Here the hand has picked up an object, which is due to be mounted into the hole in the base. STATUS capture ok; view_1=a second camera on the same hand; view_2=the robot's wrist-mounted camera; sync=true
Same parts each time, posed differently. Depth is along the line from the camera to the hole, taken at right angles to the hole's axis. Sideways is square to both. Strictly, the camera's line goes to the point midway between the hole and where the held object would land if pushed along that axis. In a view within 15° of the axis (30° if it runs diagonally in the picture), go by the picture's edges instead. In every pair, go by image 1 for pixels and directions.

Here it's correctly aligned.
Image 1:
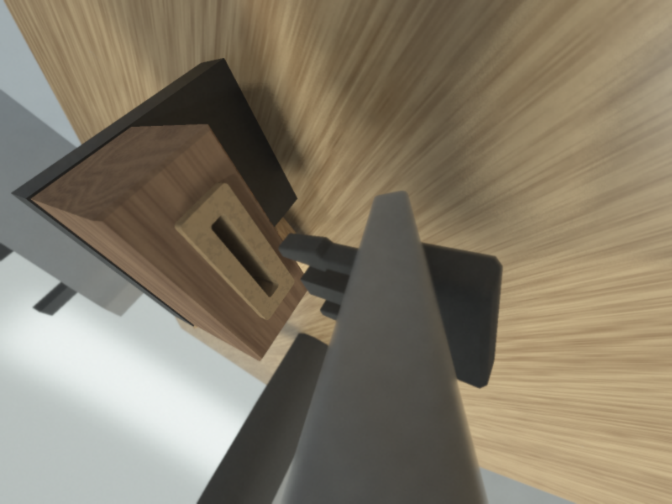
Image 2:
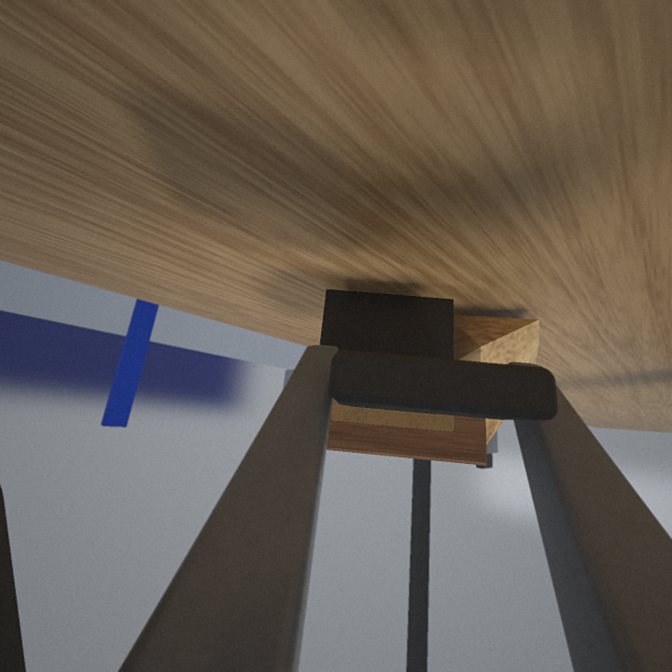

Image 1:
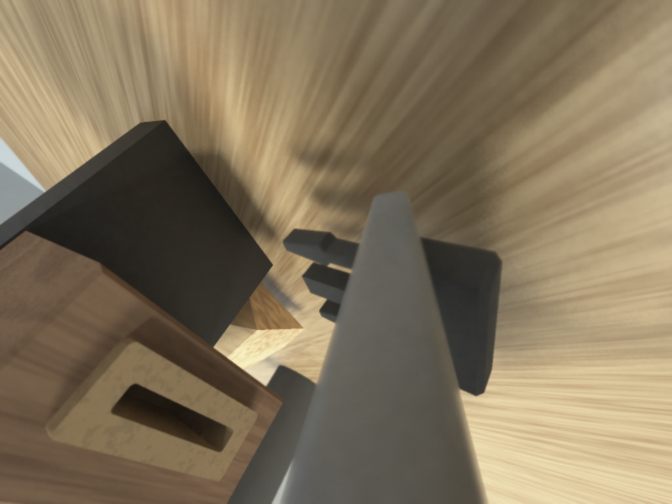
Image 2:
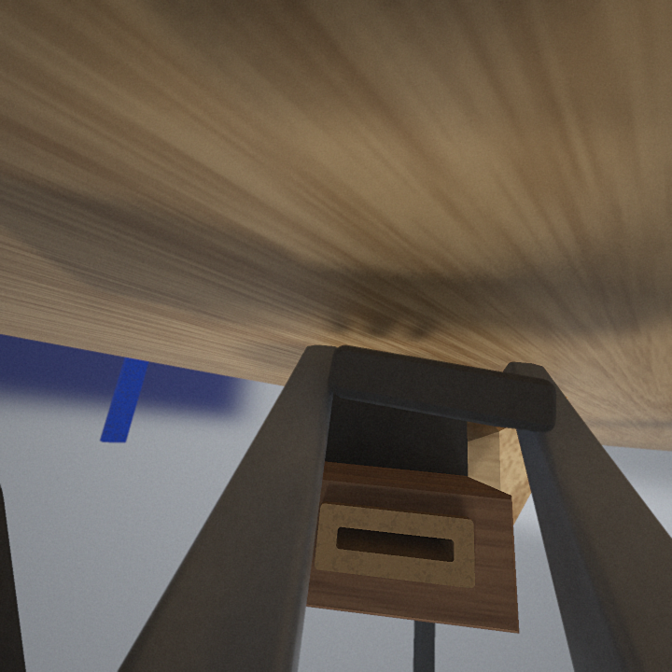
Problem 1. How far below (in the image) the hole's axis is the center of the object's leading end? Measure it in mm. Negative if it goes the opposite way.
-33

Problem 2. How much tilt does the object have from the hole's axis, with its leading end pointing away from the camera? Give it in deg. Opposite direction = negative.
1

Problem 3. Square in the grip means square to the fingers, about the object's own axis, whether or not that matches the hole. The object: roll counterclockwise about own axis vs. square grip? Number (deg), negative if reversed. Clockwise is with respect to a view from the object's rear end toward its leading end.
-5

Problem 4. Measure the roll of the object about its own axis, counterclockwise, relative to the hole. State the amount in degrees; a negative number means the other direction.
-5

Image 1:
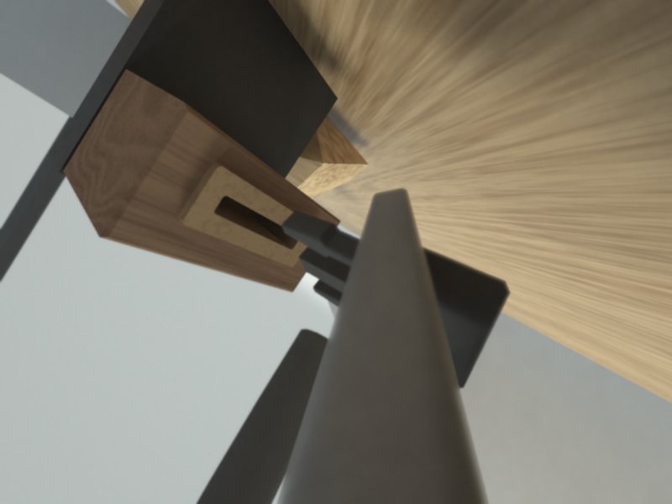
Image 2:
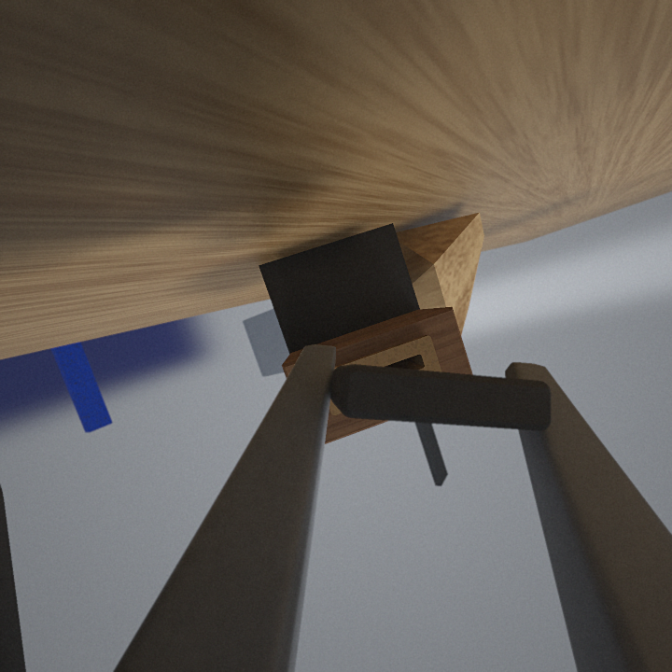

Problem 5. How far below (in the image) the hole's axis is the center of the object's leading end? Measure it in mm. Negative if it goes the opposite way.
-1

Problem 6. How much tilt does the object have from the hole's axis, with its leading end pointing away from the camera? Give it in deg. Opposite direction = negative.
-4

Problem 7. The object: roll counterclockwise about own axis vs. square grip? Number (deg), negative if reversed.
0

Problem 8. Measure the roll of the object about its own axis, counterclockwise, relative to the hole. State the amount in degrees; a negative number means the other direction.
-24
